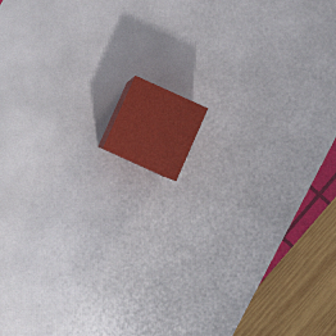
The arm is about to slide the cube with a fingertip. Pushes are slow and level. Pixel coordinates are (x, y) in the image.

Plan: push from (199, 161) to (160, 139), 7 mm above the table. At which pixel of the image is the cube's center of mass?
(149, 128)

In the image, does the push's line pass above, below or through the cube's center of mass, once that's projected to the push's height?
Through it

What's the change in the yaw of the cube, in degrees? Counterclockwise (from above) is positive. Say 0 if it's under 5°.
0
